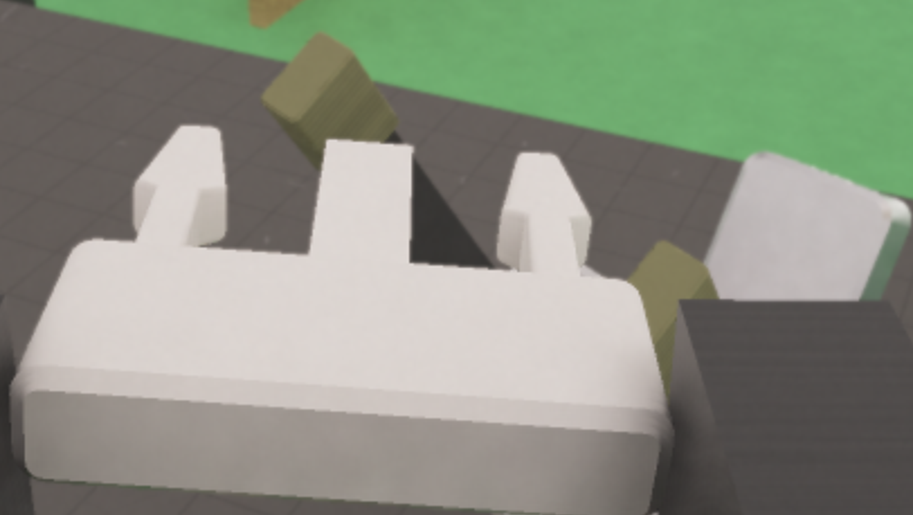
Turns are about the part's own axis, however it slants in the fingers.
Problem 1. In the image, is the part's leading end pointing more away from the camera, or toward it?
away
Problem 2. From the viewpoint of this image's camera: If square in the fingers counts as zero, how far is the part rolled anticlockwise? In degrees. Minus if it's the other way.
-4
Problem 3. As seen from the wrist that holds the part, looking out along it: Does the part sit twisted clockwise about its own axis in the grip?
yes
